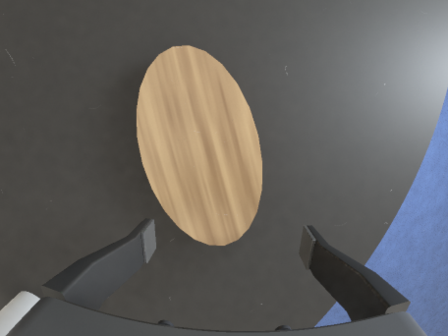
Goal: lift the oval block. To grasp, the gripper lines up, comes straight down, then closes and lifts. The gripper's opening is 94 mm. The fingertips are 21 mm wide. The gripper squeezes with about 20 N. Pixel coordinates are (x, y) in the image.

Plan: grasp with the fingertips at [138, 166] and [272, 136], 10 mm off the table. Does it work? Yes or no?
Yes
